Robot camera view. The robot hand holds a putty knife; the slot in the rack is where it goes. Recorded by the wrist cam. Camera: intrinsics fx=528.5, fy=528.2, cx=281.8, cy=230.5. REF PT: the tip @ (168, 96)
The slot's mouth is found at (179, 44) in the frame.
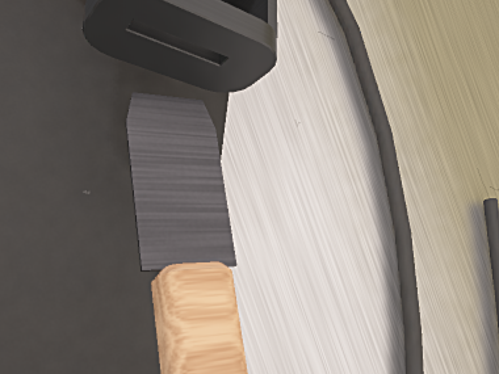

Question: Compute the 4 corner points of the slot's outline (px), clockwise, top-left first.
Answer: (133, 20), (228, 57), (219, 65), (126, 29)

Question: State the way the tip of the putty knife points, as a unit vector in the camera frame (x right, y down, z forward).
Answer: [-0.17, -0.94, 0.28]

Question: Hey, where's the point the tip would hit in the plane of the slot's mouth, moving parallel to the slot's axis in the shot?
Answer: (170, 52)

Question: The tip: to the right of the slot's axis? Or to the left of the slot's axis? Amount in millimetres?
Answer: 2.1 mm left

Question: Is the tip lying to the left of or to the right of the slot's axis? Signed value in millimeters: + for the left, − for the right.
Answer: 2.1

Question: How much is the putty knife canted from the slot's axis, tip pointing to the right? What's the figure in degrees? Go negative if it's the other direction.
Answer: -9

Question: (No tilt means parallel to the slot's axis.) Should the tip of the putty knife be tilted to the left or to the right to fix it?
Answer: The tip should be tilted to the right.

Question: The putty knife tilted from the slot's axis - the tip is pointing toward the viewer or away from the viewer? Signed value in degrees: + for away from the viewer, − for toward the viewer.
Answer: 3

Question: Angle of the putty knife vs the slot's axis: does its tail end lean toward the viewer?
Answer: yes

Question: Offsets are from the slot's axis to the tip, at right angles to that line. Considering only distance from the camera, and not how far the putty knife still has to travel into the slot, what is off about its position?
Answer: It is too far from the camera

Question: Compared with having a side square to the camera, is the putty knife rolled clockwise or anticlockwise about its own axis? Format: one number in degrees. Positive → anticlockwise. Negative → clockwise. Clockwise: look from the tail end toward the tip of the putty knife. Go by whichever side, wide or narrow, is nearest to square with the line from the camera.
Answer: -20

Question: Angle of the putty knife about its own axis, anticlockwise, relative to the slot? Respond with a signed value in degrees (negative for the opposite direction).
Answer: 9

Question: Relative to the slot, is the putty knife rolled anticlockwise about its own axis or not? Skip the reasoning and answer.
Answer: yes
